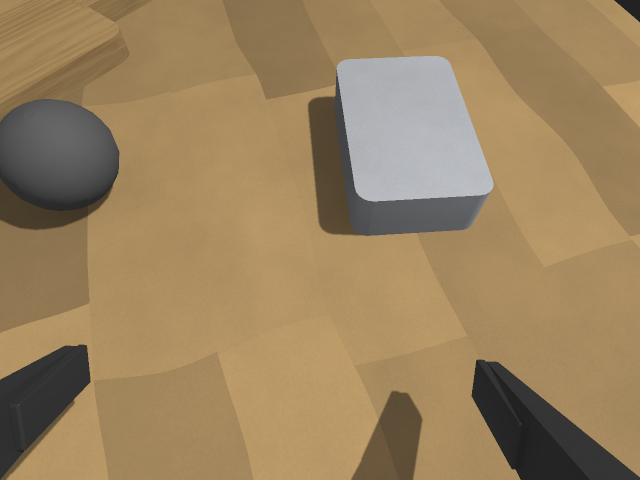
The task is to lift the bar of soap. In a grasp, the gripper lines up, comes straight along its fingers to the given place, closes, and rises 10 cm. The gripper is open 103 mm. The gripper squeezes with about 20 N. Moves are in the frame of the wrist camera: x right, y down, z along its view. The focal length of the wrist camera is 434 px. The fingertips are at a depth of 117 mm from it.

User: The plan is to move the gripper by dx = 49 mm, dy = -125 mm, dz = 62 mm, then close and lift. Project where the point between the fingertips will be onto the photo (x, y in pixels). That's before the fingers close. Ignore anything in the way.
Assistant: (414, 21)

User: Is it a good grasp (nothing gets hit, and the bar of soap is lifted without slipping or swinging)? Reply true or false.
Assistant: false
